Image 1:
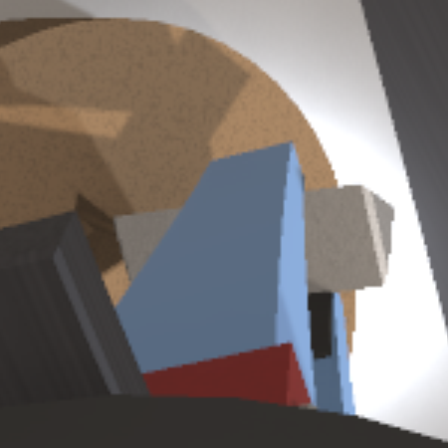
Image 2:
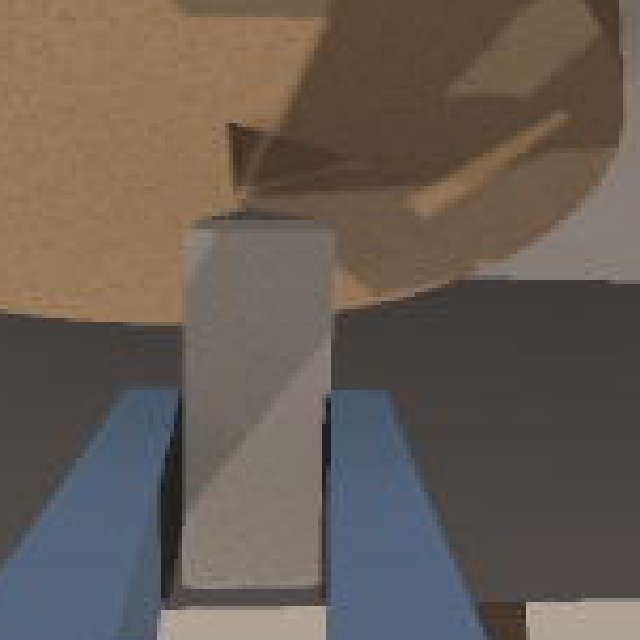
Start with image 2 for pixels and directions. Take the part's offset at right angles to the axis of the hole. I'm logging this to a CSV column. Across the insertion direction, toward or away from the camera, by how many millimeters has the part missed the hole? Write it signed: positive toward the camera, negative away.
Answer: -2

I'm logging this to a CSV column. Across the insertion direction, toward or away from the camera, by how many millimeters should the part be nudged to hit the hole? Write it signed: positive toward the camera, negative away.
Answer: 2

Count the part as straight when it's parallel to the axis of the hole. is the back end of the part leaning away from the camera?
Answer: yes

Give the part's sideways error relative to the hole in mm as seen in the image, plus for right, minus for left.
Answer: -2 mm

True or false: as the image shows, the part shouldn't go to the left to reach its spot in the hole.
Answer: True

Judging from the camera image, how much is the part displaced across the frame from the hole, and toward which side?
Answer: 2 mm toward the left
